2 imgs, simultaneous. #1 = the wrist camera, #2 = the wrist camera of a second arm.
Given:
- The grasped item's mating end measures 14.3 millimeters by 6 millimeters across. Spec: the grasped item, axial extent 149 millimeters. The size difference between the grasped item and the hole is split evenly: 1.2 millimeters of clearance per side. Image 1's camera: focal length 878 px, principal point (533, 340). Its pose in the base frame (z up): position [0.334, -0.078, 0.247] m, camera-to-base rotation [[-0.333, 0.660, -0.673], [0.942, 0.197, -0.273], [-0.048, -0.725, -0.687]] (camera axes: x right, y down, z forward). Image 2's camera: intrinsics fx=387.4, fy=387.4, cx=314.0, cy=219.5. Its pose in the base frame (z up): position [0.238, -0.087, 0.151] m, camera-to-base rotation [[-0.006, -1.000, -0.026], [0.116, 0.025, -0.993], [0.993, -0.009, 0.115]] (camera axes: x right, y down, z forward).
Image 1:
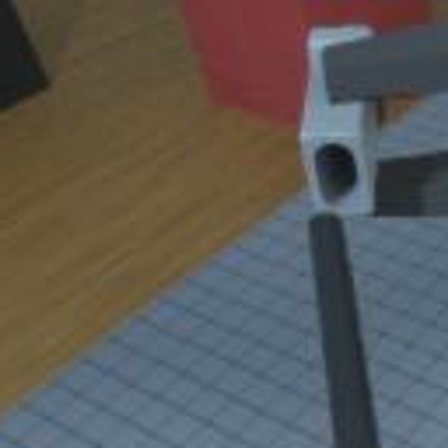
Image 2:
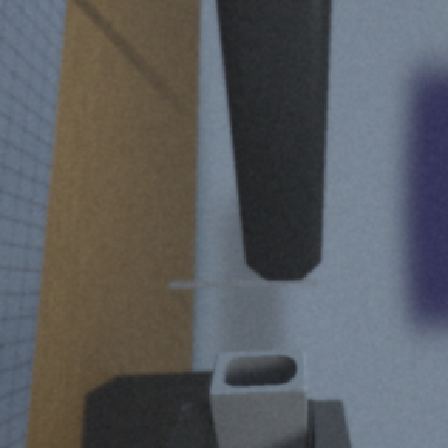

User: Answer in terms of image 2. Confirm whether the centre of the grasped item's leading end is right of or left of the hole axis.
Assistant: right

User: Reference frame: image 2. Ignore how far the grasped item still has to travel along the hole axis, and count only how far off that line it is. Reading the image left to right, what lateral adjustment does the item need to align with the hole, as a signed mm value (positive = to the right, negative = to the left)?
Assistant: -6.4 mm
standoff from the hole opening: 25.6 mm
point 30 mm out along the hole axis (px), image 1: (328, 273)
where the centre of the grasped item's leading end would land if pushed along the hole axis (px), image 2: (288, 370)
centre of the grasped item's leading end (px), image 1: (327, 230)
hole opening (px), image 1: (337, 177)

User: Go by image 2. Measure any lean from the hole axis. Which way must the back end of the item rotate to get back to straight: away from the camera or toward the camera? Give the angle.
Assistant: Away from the camera, 9°
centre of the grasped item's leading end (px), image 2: (284, 274)
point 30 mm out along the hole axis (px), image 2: (248, 254)
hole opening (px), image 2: (259, 370)
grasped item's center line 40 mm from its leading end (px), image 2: (276, 51)
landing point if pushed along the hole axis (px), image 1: (335, 151)

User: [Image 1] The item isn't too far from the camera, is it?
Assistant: No, it isn't.

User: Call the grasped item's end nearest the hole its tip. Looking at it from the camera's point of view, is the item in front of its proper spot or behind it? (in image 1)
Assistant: front
